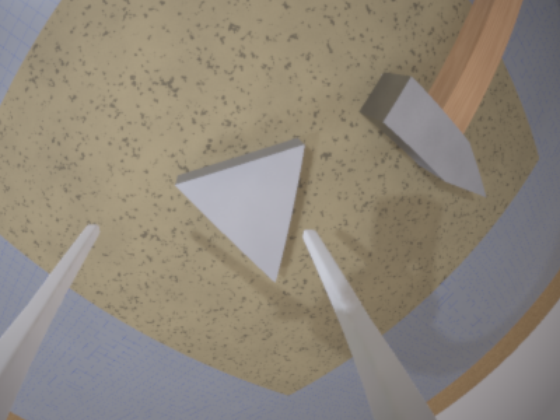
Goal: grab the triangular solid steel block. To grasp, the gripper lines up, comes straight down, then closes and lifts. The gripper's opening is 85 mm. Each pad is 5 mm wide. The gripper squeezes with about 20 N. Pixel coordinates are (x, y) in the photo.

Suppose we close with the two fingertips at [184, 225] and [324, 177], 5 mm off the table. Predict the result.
It's held firmly, and lifts cleanly.
